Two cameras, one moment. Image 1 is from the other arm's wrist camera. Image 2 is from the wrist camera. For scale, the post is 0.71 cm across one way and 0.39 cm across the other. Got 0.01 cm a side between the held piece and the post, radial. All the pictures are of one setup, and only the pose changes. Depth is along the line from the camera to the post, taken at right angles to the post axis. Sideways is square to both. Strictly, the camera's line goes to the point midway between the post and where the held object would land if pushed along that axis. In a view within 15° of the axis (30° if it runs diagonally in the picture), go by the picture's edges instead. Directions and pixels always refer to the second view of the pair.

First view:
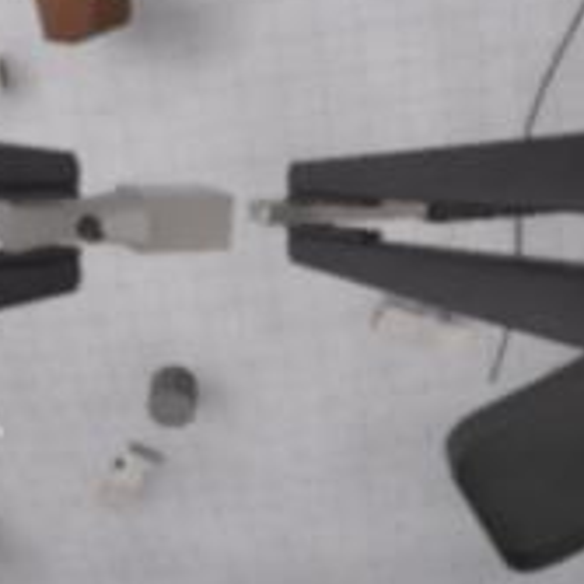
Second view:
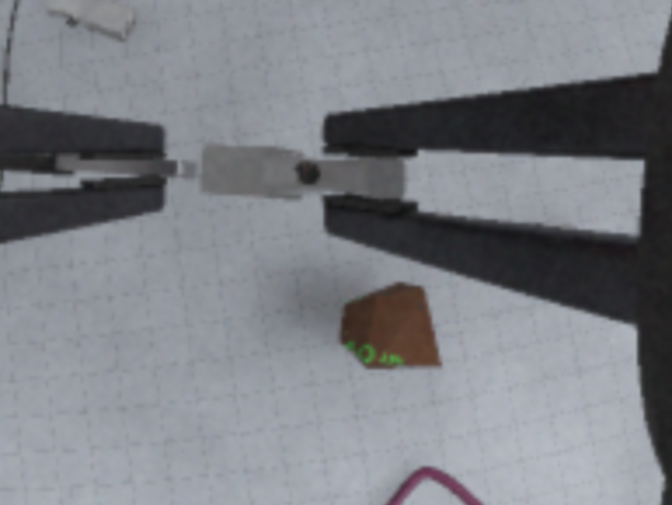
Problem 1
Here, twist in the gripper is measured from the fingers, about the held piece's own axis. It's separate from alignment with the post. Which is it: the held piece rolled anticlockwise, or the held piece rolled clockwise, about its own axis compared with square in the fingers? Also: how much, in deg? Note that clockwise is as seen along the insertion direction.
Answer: 9° clockwise
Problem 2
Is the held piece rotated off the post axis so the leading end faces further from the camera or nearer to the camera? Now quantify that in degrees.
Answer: 0°
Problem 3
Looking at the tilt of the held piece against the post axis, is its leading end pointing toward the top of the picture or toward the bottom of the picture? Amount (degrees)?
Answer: 0°

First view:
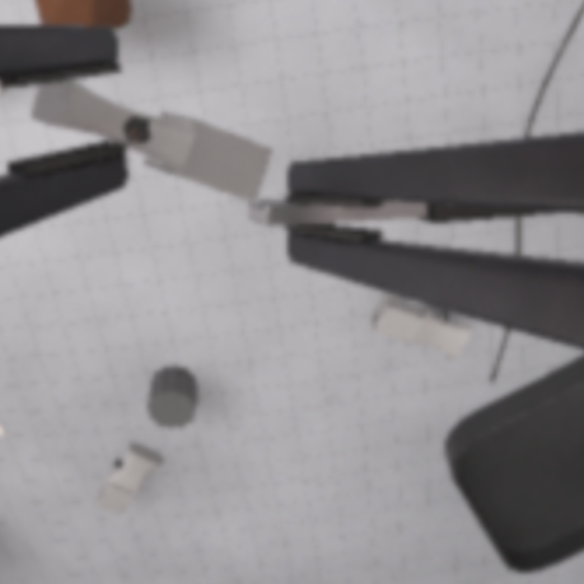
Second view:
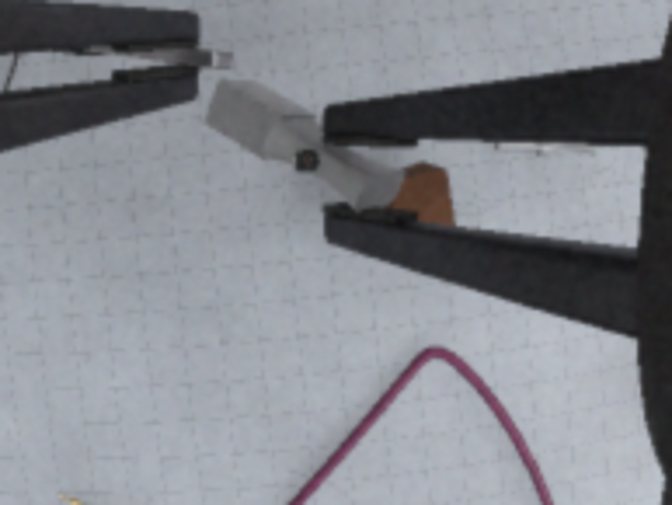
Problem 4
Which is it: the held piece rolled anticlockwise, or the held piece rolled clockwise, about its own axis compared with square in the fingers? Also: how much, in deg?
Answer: 0°
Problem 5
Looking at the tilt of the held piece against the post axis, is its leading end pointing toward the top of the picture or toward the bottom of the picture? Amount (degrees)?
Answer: 17° up

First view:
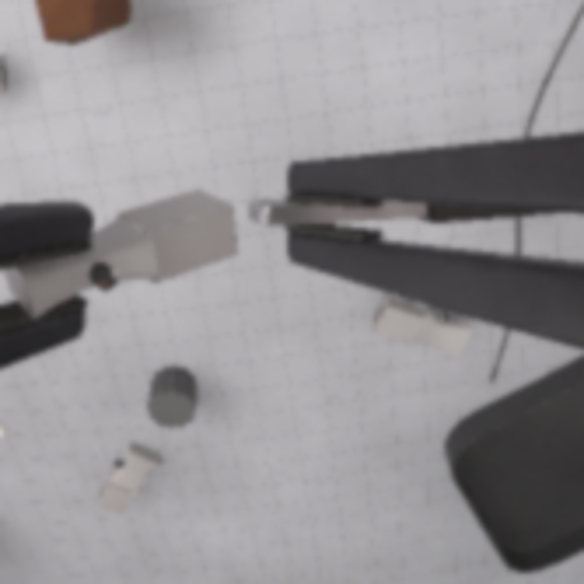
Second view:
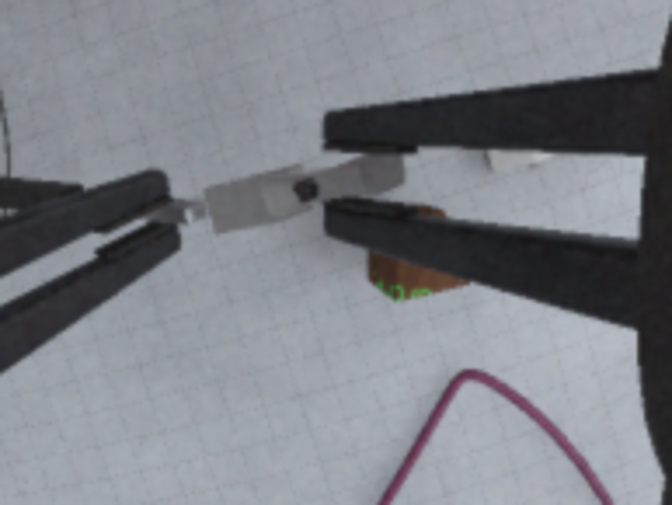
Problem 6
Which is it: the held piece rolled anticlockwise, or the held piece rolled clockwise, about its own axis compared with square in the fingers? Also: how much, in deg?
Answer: 6° anticlockwise
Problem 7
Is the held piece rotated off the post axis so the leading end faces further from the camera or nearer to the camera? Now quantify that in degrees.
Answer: 5° further
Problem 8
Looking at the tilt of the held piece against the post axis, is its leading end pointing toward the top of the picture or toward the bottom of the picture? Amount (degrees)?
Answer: 13° down

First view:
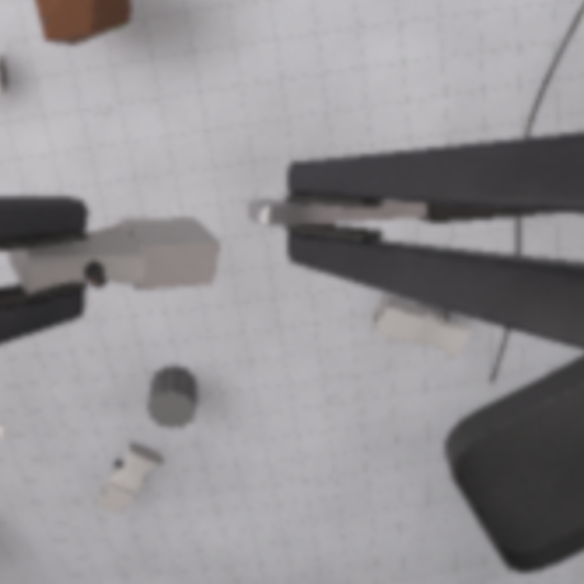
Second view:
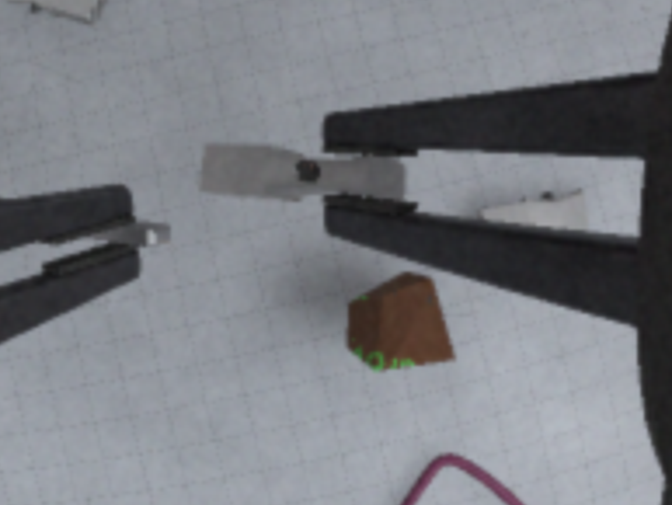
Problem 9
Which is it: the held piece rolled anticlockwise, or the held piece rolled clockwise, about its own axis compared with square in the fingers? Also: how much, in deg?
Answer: 12° clockwise
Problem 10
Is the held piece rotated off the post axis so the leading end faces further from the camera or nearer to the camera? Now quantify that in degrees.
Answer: 0°
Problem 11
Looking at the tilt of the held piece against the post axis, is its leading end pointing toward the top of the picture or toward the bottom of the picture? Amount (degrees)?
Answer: 0°

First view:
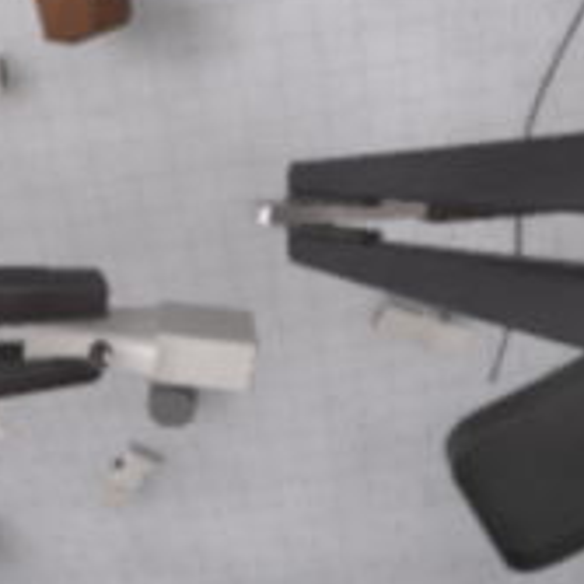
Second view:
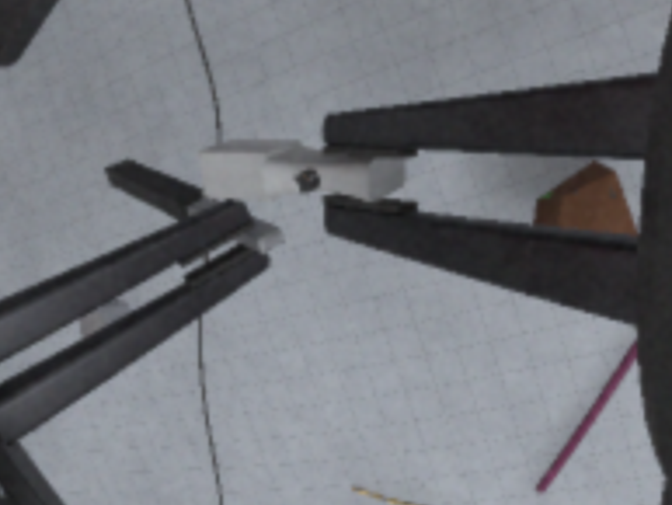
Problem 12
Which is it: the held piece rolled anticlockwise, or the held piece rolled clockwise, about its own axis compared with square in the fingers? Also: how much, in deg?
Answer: 9° anticlockwise
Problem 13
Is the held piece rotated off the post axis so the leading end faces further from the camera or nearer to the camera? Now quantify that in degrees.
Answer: 22° nearer
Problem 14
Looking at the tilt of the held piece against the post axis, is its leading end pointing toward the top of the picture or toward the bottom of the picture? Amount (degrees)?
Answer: 14° down
